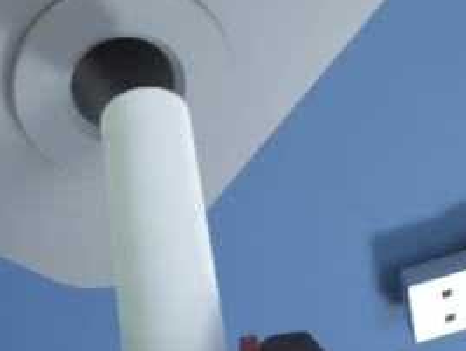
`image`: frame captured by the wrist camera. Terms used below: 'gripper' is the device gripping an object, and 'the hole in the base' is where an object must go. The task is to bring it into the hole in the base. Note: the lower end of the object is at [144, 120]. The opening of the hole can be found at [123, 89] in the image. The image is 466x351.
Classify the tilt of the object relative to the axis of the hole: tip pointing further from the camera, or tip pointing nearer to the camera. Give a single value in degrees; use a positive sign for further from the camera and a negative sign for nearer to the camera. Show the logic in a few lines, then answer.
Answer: If it were straight, the object would be seen about 31° from end-on
It's seen about 46° from end-on
Its tail end leans 46 - 31 = 15° further from the camera, so its tip points nearer to the camera
Answer: -15

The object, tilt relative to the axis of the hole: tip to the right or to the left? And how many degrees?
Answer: Right, 6°

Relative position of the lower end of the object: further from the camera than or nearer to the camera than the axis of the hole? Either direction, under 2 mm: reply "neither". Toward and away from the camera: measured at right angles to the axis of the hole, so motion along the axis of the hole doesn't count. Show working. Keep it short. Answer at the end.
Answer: Tip at [144, 120], hole at [123, 89]
Gap along the axis ≈ 7.0 mm
Pushed straight in, it lands at [135, 85]
Its miss has a component of 1.1 px nearer to the camera
Scale that way ≈ 8.58 px/mm
Offset = 1.1 / 8.58 = 0.1 mm
Answer: neither

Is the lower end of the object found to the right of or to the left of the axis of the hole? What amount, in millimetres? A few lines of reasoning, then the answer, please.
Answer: Tip at [144, 120], hole at [123, 89]
Gap along the axis ≈ 7.0 mm
Pushed straight in, it lands at [135, 85]
Its miss has a component of 11.9 px to the right
Scale that way ≈ 9.72 px/mm
Offset = 11.9 / 9.72 = 1.2 mm
Answer: Right, 1.2 mm
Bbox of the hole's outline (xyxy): [70, 41, 176, 135]
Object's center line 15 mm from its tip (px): [160, 241]
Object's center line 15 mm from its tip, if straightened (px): [169, 207]
